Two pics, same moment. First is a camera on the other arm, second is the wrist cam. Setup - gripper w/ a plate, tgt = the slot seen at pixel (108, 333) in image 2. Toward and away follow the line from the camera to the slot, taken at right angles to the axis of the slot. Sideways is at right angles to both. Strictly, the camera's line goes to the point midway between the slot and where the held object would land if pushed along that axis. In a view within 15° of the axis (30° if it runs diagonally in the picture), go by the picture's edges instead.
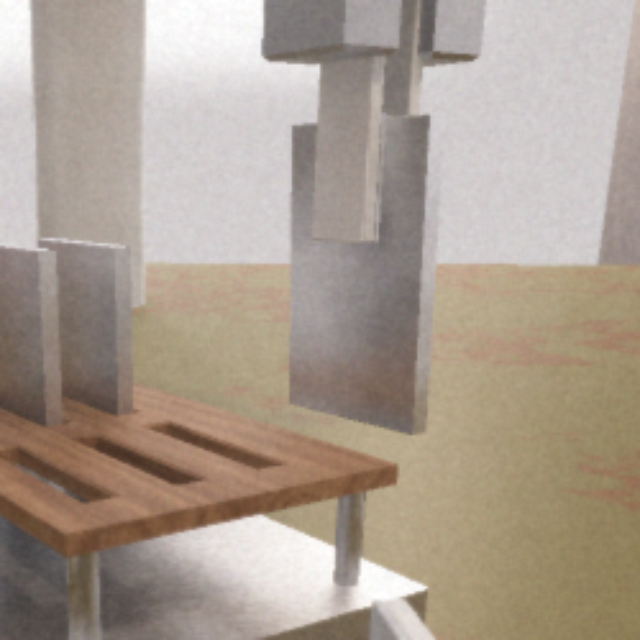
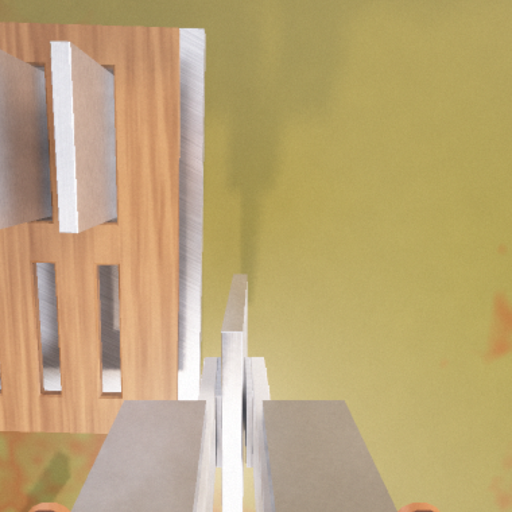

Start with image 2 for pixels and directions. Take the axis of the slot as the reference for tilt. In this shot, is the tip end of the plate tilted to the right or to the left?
It's tilted to the right.

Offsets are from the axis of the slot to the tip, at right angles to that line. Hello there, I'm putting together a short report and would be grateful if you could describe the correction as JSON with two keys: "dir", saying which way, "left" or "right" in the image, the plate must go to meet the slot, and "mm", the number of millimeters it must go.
{"dir": "left", "mm": 35}

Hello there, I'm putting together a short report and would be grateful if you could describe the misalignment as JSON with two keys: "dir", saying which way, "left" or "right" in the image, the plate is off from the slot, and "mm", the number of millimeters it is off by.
{"dir": "right", "mm": 35}

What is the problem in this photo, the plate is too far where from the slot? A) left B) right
B

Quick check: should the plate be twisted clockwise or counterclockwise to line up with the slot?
clockwise

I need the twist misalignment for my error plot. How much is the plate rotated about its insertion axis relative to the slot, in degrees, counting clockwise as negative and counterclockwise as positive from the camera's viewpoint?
2°
